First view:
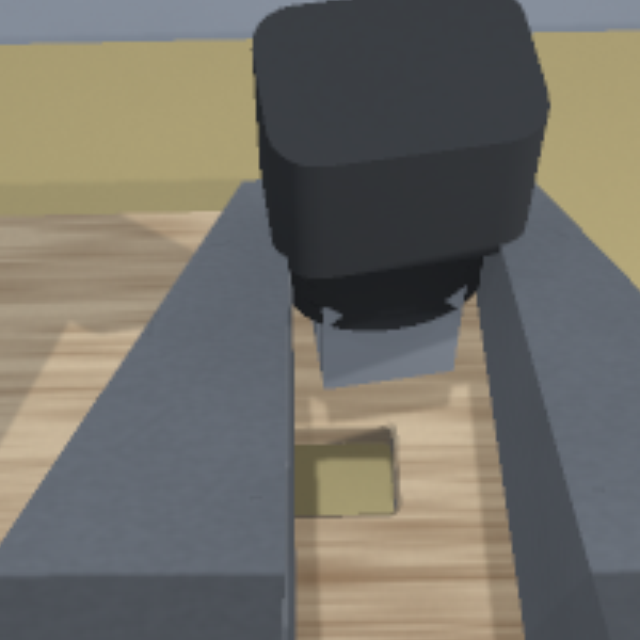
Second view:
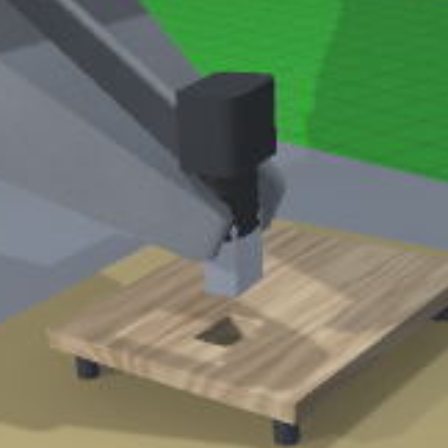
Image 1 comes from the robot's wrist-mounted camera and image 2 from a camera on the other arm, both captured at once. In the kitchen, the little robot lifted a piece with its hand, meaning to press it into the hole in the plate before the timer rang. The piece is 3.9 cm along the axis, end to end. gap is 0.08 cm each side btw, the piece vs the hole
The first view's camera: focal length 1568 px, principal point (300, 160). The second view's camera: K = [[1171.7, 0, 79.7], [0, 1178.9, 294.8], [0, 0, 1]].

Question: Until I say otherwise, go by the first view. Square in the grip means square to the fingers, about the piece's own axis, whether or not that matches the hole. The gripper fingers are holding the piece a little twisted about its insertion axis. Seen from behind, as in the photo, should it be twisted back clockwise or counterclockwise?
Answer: Clockwise
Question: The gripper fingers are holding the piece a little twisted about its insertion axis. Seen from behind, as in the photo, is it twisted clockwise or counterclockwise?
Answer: Counterclockwise
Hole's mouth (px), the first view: (324, 468)
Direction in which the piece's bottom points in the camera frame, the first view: [0.01, 0.55, 0.83]
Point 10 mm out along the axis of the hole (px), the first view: (324, 423)
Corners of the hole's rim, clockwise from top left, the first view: (255, 427), (392, 424), (396, 511), (255, 514)
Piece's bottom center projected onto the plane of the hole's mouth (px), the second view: (237, 346)
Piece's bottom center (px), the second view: (234, 285)
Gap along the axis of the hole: 13.0 mm
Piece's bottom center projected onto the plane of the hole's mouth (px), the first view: (377, 409)
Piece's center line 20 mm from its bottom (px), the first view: (389, 225)
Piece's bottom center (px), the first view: (381, 346)
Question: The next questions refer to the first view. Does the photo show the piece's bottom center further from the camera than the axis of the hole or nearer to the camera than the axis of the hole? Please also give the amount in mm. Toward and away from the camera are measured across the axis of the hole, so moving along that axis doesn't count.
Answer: 6.0 mm further
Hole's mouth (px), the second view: (228, 330)
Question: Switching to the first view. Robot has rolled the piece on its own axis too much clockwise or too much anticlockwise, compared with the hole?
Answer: anticlockwise
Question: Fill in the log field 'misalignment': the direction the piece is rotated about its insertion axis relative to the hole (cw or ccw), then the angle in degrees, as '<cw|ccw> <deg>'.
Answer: ccw 8
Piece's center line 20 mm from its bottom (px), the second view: (229, 187)
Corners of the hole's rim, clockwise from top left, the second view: (193, 337), (229, 314), (263, 323), (227, 346)
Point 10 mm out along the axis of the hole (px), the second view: (226, 285)
